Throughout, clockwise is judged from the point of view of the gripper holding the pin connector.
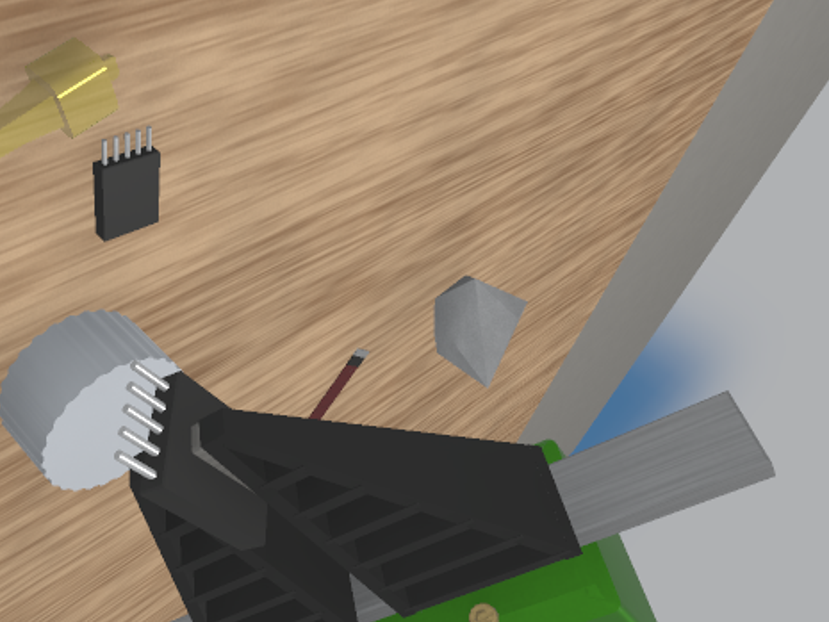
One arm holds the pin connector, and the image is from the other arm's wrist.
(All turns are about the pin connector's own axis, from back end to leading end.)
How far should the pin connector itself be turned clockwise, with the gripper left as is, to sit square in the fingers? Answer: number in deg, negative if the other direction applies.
11
